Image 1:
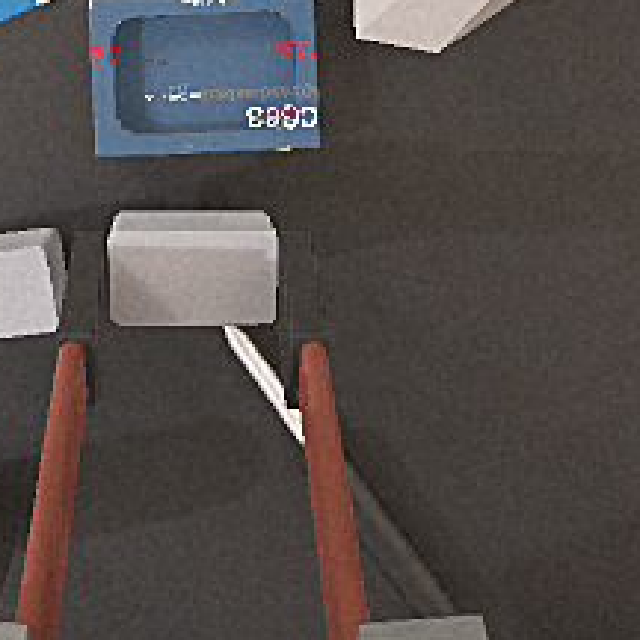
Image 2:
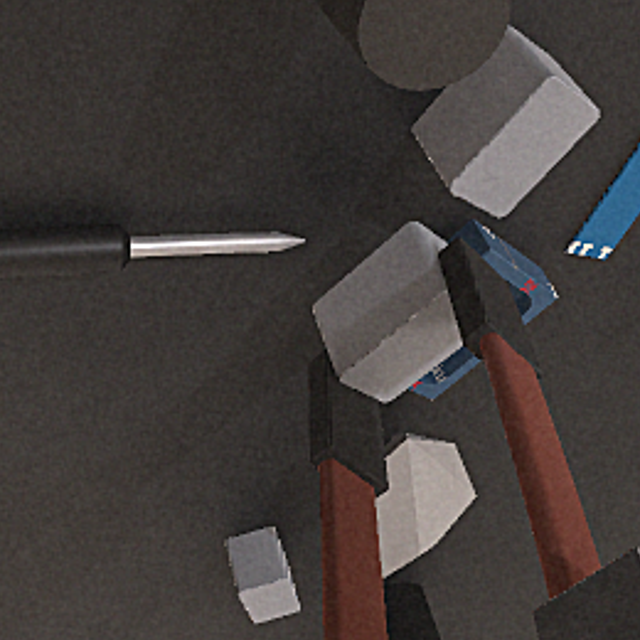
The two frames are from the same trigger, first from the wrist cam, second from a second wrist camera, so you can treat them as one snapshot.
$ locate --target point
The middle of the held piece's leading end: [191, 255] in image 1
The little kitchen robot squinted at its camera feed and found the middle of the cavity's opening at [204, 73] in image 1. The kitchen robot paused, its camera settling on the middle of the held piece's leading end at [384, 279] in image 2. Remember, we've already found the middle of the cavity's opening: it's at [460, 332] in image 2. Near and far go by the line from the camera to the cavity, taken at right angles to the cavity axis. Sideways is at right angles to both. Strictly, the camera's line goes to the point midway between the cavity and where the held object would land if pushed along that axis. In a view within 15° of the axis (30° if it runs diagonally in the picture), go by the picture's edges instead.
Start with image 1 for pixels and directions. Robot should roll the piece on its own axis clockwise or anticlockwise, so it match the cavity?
anticlockwise

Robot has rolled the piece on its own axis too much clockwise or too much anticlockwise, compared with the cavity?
clockwise

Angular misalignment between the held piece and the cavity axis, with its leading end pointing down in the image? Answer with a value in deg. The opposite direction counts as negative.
0

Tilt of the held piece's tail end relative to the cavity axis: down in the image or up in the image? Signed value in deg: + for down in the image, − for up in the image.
0

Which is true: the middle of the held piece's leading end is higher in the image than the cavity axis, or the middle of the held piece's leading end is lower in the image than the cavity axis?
Lower
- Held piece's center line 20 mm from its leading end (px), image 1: [192, 279]
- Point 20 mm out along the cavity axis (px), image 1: [206, 77]
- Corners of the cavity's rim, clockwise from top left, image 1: [109, 17], [294, 9], [298, 128], [115, 136]
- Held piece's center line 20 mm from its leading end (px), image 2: [416, 349]
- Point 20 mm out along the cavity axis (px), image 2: [491, 395]
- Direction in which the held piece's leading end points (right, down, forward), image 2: [-0.23, -0.76, 0.61]
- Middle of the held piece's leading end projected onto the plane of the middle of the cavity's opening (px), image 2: [379, 269]
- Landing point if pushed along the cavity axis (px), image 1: [191, 251]
